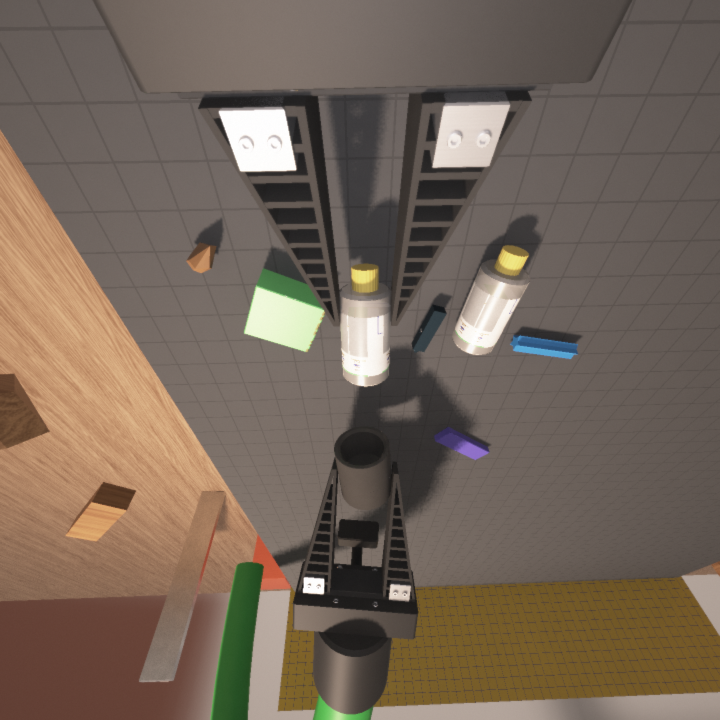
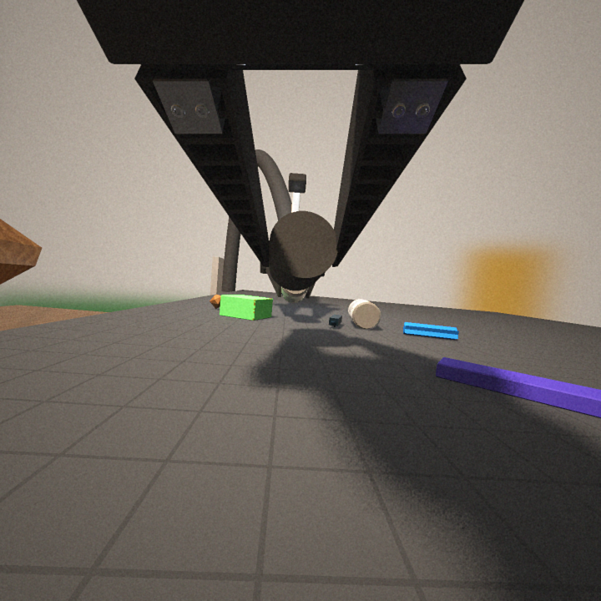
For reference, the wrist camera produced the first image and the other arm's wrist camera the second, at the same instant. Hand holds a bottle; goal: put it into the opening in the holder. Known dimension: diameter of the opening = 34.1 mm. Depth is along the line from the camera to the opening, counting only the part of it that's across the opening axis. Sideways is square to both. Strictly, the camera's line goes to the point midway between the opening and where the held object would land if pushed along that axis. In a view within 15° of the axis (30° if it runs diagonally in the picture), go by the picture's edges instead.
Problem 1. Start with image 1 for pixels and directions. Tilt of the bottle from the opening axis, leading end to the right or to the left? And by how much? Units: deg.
left, 4 deg

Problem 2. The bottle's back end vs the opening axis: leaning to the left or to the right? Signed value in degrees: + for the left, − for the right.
-4

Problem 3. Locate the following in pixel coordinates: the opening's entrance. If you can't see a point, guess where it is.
(361, 445)

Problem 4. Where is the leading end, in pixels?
(365, 374)

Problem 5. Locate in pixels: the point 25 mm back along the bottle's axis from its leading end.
(365, 341)

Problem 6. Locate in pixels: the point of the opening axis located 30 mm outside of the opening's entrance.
(358, 416)

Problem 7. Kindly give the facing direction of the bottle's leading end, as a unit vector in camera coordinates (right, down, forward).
[0.02, 0.86, 0.51]

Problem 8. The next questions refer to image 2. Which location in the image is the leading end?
(295, 281)

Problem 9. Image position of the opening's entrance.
(295, 264)

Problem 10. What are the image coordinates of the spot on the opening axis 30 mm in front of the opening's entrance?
(291, 272)

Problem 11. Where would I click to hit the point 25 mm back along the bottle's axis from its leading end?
(294, 286)

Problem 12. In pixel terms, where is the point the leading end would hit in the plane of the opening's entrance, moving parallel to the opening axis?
(305, 265)

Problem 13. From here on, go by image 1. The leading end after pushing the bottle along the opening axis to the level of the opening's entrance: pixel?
(372, 444)
